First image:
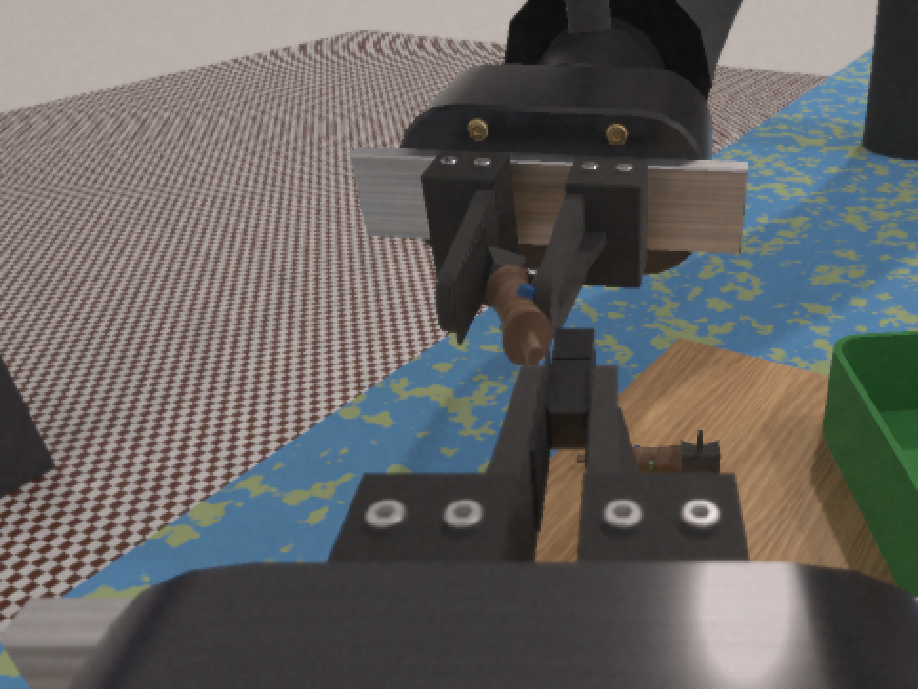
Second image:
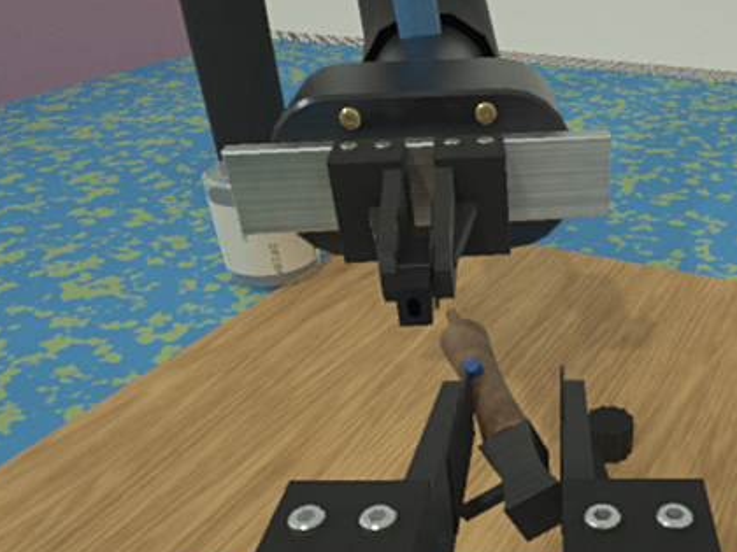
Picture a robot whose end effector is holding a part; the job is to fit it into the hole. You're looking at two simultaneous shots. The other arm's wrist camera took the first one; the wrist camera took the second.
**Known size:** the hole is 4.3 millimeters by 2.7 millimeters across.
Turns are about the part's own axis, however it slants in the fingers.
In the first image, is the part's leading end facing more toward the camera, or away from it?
Toward
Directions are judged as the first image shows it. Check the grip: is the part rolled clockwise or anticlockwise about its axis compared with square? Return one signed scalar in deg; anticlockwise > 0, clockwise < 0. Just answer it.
-20
